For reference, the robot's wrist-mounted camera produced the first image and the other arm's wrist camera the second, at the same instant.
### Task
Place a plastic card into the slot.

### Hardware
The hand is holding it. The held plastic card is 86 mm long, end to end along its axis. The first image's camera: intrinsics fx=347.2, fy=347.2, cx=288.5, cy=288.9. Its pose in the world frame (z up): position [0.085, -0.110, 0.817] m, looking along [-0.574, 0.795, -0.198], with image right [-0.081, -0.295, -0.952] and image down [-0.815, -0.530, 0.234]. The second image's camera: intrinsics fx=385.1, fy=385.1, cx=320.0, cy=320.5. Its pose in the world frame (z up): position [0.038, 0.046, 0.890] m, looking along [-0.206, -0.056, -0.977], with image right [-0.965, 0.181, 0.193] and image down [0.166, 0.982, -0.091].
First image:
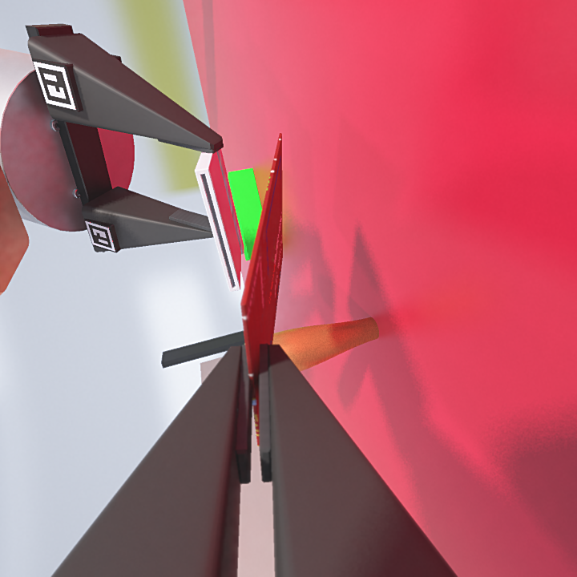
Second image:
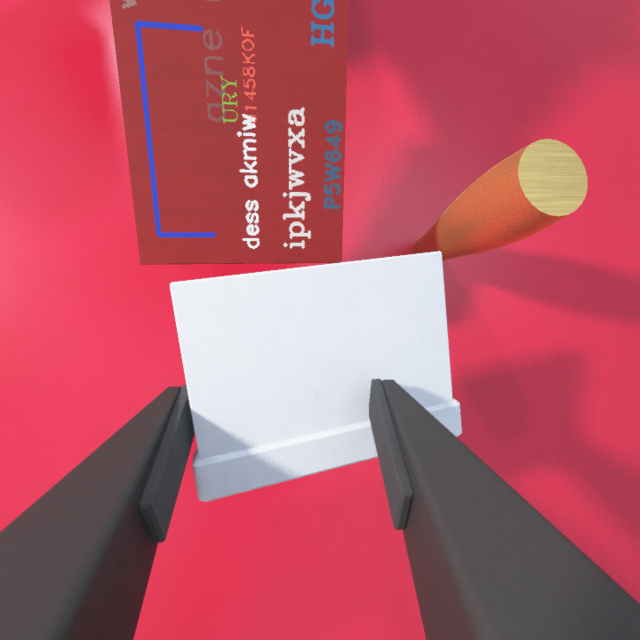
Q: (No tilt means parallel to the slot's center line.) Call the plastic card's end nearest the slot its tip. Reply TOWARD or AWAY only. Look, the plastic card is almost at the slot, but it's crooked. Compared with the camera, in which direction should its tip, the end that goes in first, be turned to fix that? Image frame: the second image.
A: TOWARD
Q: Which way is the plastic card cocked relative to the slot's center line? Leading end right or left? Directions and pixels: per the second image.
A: Left
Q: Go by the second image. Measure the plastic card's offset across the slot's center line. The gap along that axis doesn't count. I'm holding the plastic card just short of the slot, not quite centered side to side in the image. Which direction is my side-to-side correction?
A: Rightward.
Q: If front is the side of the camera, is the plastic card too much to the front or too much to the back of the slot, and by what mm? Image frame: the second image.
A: Too much to the back, 25.7 mm.
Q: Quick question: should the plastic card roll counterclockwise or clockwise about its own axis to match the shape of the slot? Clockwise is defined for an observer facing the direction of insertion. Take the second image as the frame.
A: Counterclockwise
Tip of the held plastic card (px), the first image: (281, 203)
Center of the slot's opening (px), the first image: (220, 237)
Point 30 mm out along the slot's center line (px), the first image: (215, 275)
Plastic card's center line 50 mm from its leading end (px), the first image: (269, 284)
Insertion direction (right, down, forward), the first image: [-0.10, -0.58, 0.81]
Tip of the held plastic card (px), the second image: (245, 263)
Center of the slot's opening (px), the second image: (315, 265)
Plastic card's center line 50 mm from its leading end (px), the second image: (236, 53)
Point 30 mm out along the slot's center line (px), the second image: (297, 117)
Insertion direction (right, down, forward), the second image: [0.12, 0.98, 0.13]
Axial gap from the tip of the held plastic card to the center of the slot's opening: 0.0031 m
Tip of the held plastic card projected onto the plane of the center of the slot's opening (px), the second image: (246, 274)
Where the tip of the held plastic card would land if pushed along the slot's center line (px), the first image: (280, 200)
